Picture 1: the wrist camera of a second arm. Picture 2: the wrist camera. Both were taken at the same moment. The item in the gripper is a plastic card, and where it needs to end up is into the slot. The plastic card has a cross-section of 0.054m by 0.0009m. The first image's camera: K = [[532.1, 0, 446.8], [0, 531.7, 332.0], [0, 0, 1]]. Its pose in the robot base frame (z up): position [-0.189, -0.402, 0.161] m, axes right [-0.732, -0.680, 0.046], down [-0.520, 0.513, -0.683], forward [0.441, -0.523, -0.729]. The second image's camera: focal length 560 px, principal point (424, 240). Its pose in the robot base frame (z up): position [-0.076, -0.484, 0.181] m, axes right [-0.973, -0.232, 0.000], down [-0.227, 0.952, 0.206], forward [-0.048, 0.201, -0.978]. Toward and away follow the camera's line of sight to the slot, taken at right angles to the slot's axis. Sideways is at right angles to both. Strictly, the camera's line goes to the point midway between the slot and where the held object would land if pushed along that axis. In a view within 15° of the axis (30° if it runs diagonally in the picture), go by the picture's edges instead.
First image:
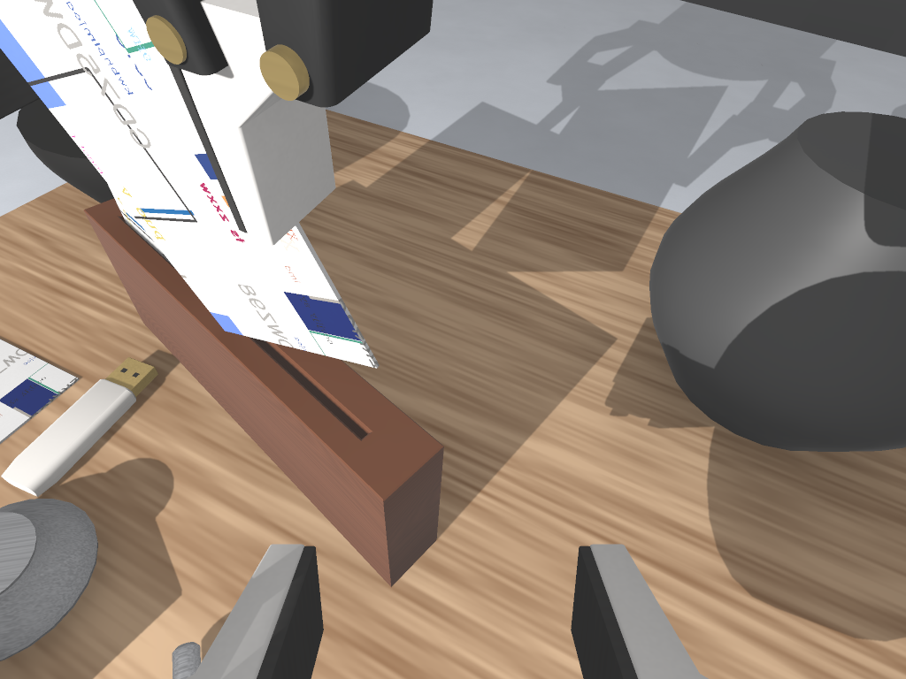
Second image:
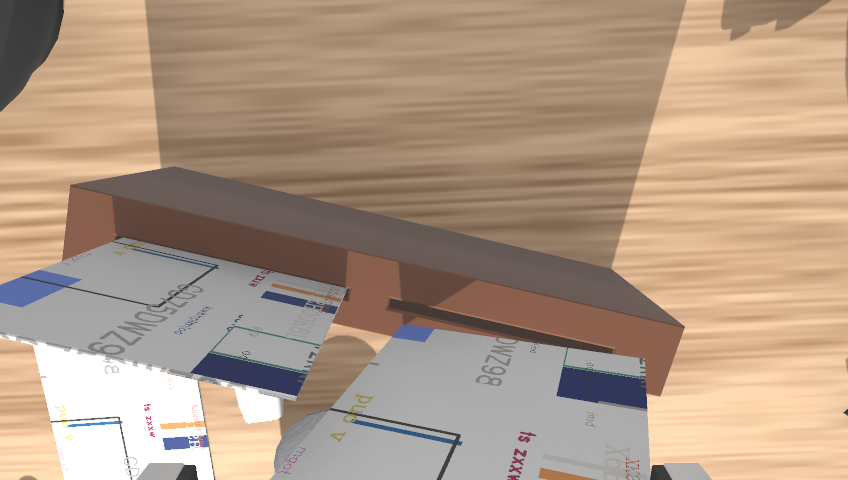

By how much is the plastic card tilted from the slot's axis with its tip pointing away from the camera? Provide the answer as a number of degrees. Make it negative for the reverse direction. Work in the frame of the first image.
-11.7
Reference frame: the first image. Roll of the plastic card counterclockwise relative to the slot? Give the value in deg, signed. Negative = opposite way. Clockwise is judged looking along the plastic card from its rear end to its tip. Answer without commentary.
13.4
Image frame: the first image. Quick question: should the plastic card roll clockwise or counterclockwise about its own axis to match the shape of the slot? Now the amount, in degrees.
clockwise, 13.4°
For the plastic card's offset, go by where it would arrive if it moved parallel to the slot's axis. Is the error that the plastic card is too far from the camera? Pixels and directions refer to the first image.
No
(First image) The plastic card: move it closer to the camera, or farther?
Farther
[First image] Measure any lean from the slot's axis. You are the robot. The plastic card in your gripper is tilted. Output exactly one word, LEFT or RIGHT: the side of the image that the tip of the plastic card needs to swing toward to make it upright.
LEFT
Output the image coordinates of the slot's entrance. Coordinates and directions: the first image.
(292, 368)
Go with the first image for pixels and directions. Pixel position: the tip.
(293, 346)
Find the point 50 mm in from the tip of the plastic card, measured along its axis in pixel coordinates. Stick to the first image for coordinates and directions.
(161, 156)
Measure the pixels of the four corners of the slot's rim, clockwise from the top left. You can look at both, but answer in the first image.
(228, 315), (236, 311), (369, 431), (361, 437)
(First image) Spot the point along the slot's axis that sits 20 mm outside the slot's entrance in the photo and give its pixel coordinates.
(278, 312)
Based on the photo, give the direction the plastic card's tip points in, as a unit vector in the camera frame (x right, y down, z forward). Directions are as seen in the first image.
[0.29, 0.71, 0.64]
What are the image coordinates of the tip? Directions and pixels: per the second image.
(515, 341)
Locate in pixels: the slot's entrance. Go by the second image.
(501, 329)
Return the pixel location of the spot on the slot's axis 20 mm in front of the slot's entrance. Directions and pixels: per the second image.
(515, 364)
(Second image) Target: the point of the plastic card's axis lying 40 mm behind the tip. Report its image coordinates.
(469, 455)
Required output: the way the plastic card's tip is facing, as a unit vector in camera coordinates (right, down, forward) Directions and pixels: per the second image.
[0.33, -0.29, 0.90]
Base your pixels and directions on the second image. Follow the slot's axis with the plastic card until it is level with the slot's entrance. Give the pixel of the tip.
(509, 327)
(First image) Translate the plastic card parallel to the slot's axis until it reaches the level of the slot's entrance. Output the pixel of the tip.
(299, 370)
